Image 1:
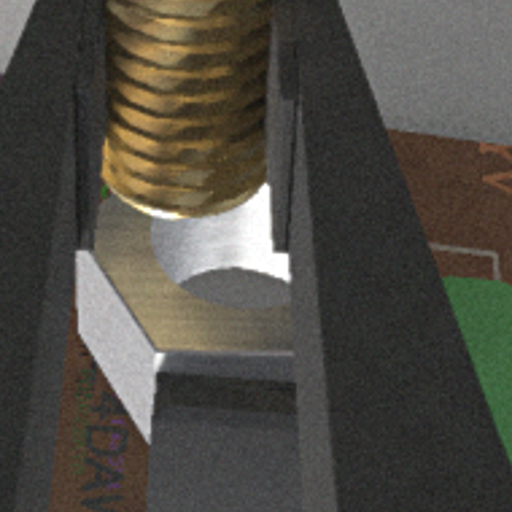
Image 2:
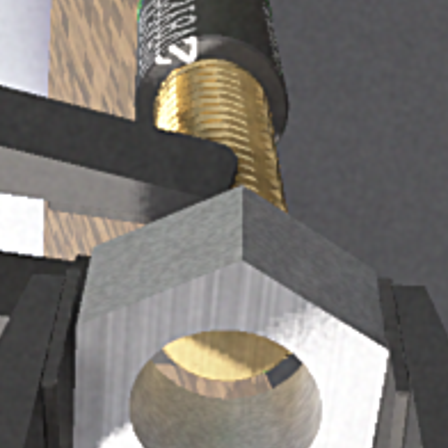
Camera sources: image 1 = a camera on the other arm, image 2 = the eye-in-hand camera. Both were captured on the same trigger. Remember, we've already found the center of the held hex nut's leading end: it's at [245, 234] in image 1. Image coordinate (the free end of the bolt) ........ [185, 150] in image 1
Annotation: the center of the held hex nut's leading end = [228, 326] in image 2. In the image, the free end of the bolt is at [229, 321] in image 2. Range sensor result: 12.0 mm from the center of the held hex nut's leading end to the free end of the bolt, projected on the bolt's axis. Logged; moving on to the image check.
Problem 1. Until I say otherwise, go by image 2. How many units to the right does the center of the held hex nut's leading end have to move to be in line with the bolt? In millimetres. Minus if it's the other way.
0.2

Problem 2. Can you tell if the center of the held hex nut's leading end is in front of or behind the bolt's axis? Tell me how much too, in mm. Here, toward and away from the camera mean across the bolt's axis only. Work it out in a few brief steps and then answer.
Image 2: leading end at [228, 326], bolt at [229, 321]
Image 1: leading end at [245, 234], bolt at [185, 150]
Let g be the gap along the axis, d the offset away from image 2's camera, and s the offset to the right in image 2
s ≈ -0.2 mm
In image 2 it looks 0.6 mm out along the axis: 0.53 g + 0.85 d = 0.6
In image 1 it looks 8.9 mm out along the axis: 0.67 g - 0.11 d - 0.73 s = 8.9
Solving: g = 12.0 mm, d = -6.7 mm
Answer: 6.7 mm in front

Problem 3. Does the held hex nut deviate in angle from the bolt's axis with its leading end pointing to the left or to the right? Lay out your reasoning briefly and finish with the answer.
Leading end at [228, 326]
10 mm back along its center line: [226, 374]
If it were straight, that would be at [232, 374]
The difference has a component of 5.2 px to the left
At about 9.05 px/mm, that's 5.2 / 9.05 = 0.6 mm
Its back end leans asin(0.6 / 10) = 3° that way, so its leading end points to the right
Answer: right
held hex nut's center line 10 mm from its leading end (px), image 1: [241, 295]
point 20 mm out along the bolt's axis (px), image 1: [182, 270]
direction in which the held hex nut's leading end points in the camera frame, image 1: [0.04, -0.79, -0.62]
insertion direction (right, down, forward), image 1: [0.03, -0.75, -0.66]
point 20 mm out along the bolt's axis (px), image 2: [236, 413]
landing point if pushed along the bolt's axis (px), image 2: [224, 275]
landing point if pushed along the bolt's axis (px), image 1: [250, 160]
